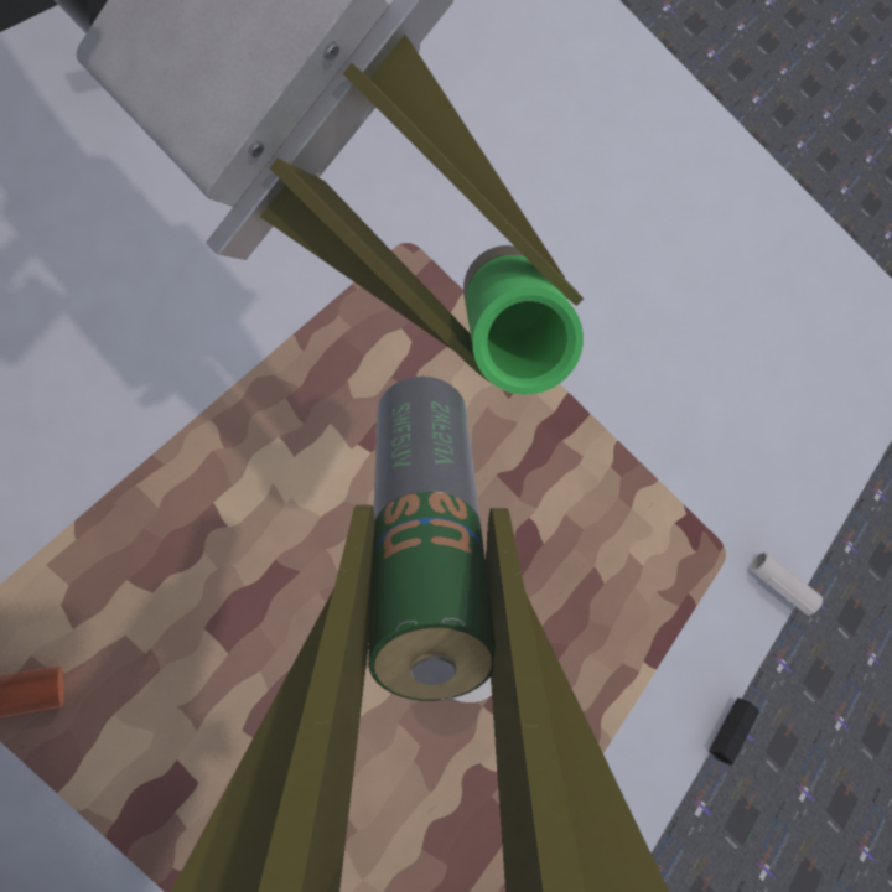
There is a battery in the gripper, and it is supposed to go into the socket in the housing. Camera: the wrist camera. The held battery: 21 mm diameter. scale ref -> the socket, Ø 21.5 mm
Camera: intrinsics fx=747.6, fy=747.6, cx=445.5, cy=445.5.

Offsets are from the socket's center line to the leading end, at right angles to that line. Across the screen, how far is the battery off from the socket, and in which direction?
29.2 mm to the left
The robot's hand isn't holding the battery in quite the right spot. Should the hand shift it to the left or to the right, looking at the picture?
It should shift it to the right.
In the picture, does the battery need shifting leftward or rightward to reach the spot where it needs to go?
It needs shifting rightward.
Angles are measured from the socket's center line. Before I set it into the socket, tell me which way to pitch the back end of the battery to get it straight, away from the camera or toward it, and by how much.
Toward the camera by 15°
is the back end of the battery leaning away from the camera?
yes
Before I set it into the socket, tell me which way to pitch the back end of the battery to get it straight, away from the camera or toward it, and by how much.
Toward the camera by 15°
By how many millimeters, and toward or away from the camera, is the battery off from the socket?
3.4 mm away from the camera.
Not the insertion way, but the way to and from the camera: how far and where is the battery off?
3.4 mm too far from the camera
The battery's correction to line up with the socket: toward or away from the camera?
Toward
